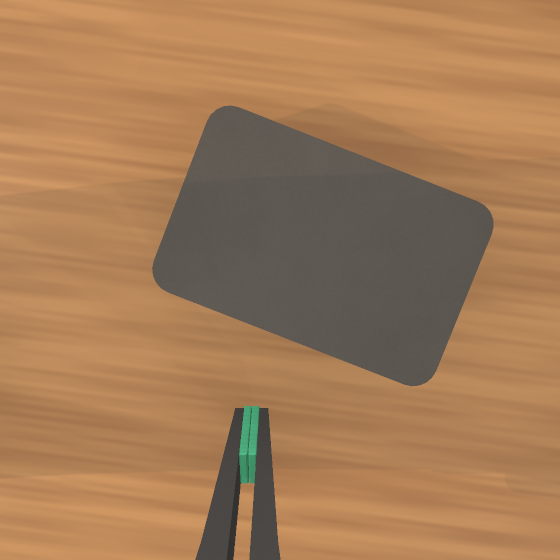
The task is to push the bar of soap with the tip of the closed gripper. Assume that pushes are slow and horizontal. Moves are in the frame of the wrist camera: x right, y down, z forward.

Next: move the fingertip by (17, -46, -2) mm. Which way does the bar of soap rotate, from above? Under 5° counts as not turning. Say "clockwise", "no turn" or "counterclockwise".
no turn
